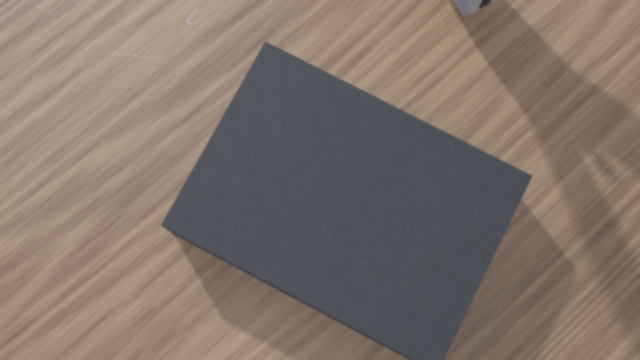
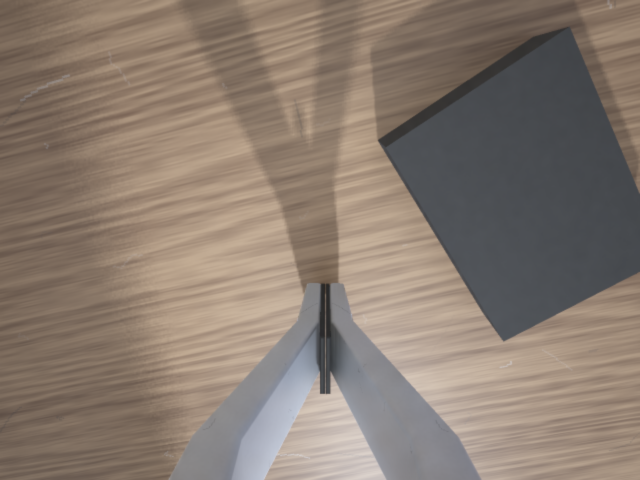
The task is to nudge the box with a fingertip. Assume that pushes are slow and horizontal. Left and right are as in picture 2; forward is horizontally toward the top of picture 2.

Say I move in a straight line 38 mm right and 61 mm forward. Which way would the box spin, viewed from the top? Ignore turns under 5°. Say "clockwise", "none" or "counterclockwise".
clockwise
